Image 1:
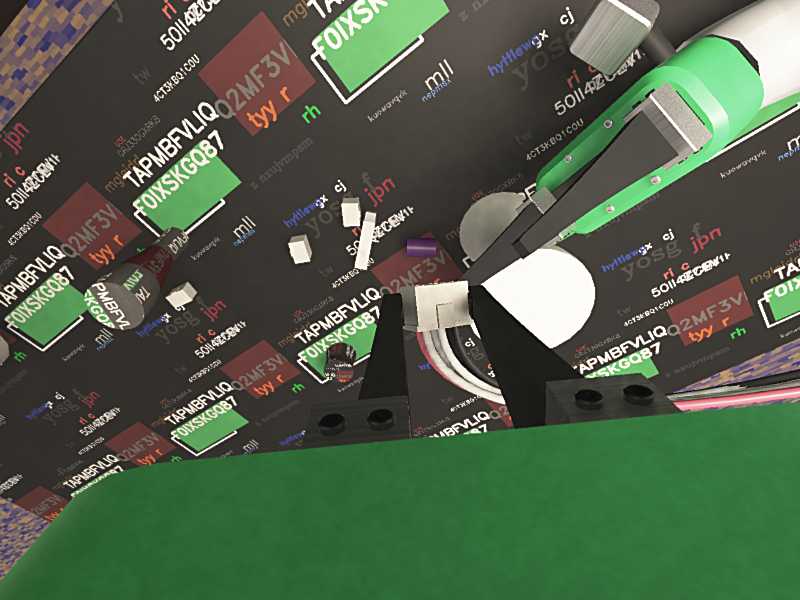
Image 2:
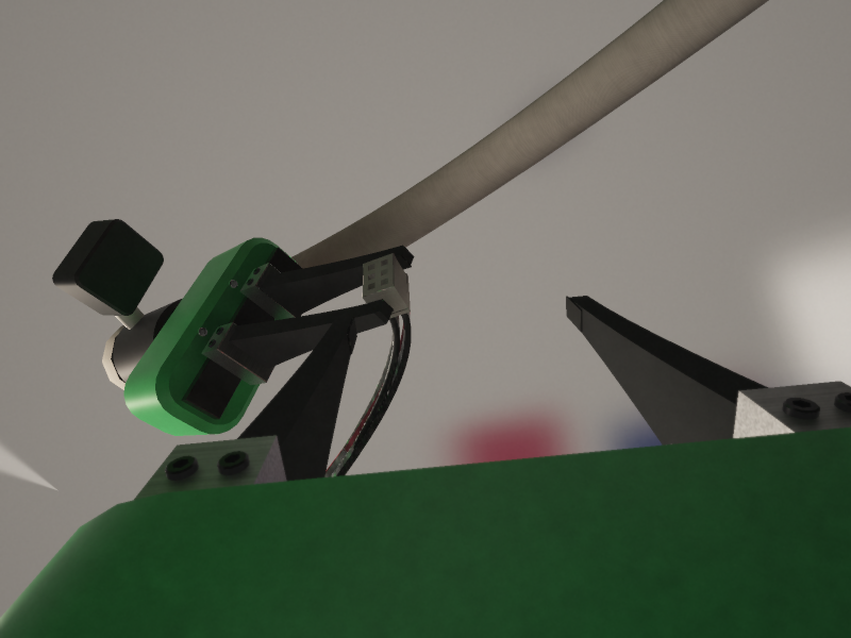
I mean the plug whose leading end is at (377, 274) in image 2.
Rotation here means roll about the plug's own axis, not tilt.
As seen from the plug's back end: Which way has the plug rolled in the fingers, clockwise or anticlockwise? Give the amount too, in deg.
21° clockwise
